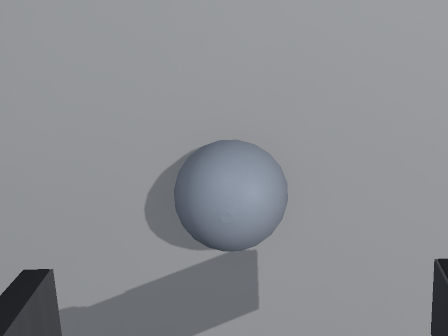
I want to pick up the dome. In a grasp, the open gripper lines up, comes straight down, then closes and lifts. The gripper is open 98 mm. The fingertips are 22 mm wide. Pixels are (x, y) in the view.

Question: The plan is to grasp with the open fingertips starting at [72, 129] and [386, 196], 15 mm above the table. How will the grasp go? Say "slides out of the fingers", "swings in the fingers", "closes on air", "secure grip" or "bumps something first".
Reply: slides out of the fingers
